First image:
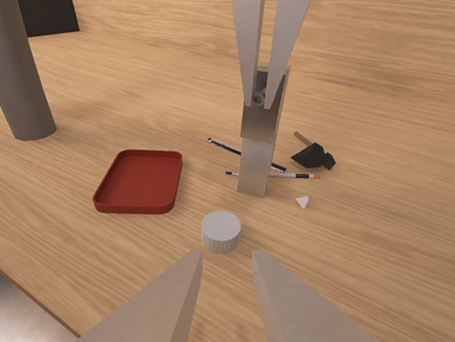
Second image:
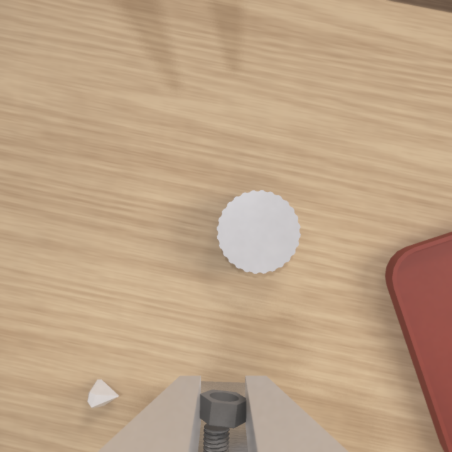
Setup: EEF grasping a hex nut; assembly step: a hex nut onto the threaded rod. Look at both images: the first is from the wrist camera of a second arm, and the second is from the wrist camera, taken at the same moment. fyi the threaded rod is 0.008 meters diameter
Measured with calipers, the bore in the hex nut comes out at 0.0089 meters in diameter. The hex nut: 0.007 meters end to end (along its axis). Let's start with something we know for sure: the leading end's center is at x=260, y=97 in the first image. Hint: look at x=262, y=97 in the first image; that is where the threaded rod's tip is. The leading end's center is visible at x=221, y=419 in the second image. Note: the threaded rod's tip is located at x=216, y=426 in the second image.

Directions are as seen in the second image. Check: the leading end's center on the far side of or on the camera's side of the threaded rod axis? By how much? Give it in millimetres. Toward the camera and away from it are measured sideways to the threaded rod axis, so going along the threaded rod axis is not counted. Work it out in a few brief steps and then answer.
The second image: leading end at x=221, y=419, threaded rod at x=216, y=426
The first image: leading end at x=260, y=97, threaded rod at x=262, y=97
Let g be the gap along the axis, d the offset away from the second image's camera, and s the offset to the right in the second image
s ≈ 1.4 mm
In the second image it looks 1.9 mm out along the axis: 0.93 g + 0.36 d = 1.9
In the first image it looks 1.2 mm out along the axis: 0.38 g + 0.83 d + 0.41 s = 1.2
Solving: g = 2.1 mm, d = -0.2 mm
Answer: camera's side, 0.2 mm
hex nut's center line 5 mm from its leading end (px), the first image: x=258, y=99
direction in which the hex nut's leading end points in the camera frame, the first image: [0.40, -0.55, 0.73]
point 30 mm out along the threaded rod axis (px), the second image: x=219, y=325
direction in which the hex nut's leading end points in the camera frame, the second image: [-0.12, 0.99, -0.05]
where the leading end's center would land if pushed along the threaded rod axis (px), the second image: x=221, y=426
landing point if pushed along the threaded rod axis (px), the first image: x=260, y=96
